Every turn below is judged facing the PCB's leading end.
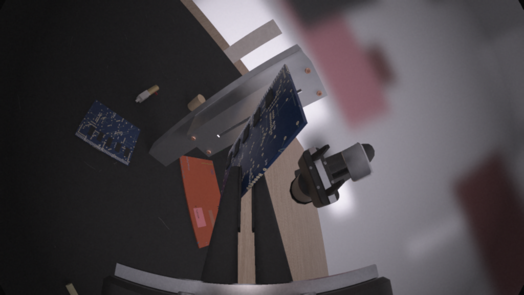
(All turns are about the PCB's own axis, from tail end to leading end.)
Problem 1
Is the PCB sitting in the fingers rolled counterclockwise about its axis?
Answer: yes
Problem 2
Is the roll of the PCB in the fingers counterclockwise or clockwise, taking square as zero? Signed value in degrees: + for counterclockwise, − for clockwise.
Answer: +25.2
